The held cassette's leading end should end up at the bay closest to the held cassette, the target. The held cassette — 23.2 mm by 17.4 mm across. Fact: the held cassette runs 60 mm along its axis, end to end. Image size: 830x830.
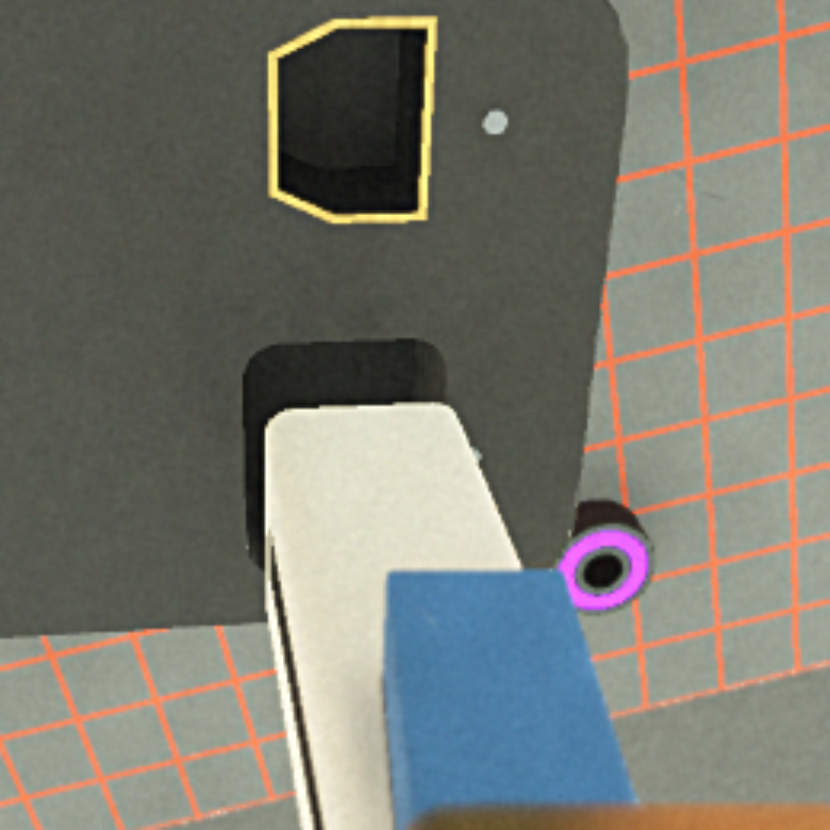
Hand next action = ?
It's lined up and straight, so guide it straight in.
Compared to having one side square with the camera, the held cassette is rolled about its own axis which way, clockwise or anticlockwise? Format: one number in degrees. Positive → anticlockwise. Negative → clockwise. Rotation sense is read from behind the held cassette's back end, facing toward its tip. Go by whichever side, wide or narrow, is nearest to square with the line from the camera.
-15
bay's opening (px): (343, 461)
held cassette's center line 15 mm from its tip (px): (383, 604)
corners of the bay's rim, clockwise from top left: (241, 345), (449, 337), (434, 565), (246, 576)
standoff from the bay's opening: 10.4 mm
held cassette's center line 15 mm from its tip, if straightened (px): (383, 604)
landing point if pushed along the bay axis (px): (343, 461)
